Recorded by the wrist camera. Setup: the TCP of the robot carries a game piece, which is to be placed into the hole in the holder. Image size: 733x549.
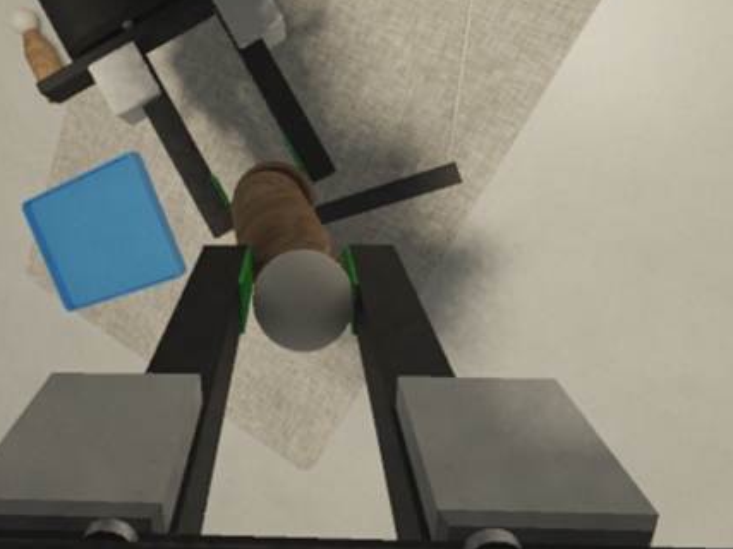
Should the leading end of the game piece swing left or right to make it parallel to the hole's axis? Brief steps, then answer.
Leading end at (267, 206)
50 mm back along its center line: (288, 262)
If it were straight, that would be at (264, 213)
The difference has a component of 23.9 px right
At about 3.89 px/mm, that's 23.9 / 3.89 = 6.1 mm
Its rear end leans asin(6.1 / 50) = 7° that way, so its leading end points left
=> Right
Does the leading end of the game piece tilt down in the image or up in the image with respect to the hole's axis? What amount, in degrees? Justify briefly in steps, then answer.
Leading end at (267, 206)
50 mm back along its center line: (288, 262)
If it were straight, that would be at (264, 213)
The difference has a component of 49.9 px down in the image
At about 3.87 px/mm, that's 49.9 / 3.87 = 12.9 mm
Its rear end leans asin(12.9 / 50) = 15° that way, so its leading end points up in the image
=> Up, 15°
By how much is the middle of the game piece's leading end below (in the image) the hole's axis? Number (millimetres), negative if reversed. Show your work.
Leading end at (267, 206), hole at (274, 203)
Gap along the axis ≈ 30.5 mm
Pushed straight in, it lands at (268, 203)
Its miss has a component of 0.4 px down in the image
Scale that way ≈ 2.48 px/mm
Offset = 0.4 / 2.48 = 0.2 mm
=> 0.2
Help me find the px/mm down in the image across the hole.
2.5
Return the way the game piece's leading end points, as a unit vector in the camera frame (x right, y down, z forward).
[-0.12, -0.32, 0.94]
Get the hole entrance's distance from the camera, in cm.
21.9 cm
